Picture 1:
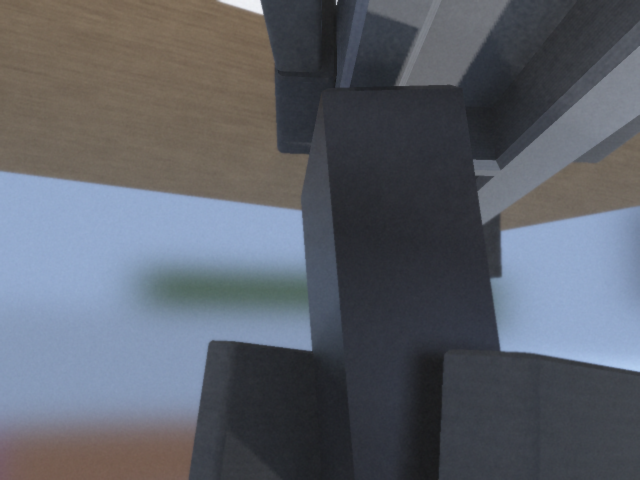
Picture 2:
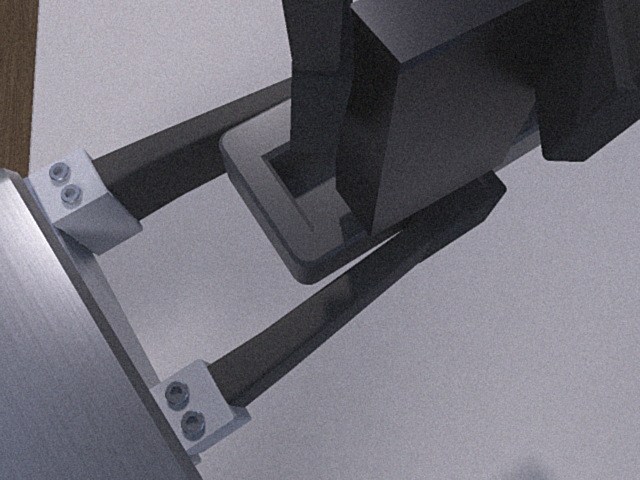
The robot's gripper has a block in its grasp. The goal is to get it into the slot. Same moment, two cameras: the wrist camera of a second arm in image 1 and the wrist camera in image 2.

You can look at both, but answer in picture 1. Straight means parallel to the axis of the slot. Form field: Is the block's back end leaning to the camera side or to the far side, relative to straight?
The back end leans 2° to the far side.
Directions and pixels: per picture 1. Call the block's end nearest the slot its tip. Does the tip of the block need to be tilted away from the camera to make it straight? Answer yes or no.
yes
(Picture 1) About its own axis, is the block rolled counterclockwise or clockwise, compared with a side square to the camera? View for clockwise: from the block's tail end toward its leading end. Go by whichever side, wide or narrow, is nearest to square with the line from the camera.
Clockwise
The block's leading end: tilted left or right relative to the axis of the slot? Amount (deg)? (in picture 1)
5 degrees left
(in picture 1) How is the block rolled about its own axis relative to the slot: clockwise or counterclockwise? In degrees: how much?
2 degrees clockwise
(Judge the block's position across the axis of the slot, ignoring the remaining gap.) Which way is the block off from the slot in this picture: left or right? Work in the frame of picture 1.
left
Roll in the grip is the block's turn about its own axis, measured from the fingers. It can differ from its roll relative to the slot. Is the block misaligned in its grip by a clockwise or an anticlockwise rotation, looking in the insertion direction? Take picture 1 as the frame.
Anticlockwise
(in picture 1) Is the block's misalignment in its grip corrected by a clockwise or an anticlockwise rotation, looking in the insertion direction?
Clockwise
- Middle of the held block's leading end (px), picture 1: [361, 149]
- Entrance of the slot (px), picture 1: [480, 106]
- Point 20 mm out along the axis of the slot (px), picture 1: [490, 239]
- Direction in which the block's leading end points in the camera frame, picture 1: [-0.08, -0.98, 0.20]
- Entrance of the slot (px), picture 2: [364, 148]
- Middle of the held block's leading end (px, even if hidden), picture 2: [418, 178]
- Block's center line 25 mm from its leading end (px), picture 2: [437, 115]
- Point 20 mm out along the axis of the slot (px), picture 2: [372, 105]
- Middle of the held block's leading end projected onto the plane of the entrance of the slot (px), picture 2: [414, 187]
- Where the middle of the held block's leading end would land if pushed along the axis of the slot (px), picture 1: [361, 117]
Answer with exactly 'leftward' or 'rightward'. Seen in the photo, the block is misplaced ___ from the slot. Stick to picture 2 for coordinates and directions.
rightward
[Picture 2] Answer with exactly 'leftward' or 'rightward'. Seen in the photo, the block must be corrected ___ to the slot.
leftward
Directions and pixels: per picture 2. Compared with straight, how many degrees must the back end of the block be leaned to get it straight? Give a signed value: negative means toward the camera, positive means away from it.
-4°
